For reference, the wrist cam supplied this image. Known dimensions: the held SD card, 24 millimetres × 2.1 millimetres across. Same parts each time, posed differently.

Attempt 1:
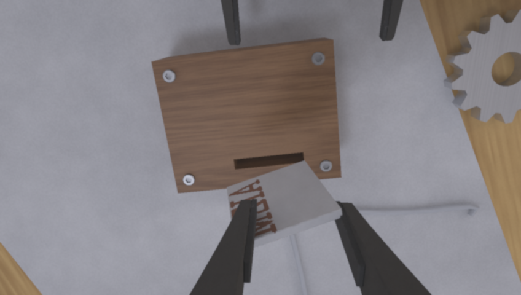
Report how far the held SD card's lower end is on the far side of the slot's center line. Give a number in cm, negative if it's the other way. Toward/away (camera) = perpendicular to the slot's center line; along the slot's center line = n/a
-0.6
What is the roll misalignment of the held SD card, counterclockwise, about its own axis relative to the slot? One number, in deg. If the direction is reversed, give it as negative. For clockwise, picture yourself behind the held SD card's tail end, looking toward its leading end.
10.5
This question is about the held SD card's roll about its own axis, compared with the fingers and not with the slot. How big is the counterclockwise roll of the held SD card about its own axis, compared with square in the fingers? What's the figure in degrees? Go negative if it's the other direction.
18.1
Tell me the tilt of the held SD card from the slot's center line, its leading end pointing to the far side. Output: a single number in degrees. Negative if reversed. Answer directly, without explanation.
0.9

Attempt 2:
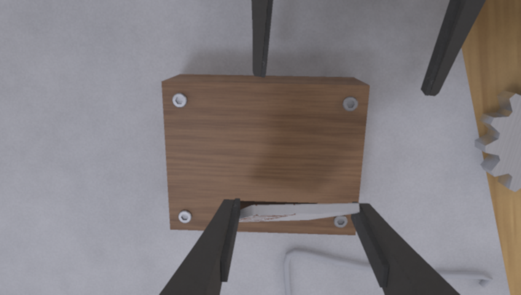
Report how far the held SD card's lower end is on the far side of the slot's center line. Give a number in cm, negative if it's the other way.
-0.3
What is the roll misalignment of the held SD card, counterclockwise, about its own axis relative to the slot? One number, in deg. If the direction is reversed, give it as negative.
0.0
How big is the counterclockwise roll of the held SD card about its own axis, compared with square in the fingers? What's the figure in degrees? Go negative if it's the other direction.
4.1
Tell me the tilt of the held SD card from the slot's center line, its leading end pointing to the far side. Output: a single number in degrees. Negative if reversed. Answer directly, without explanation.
30.2
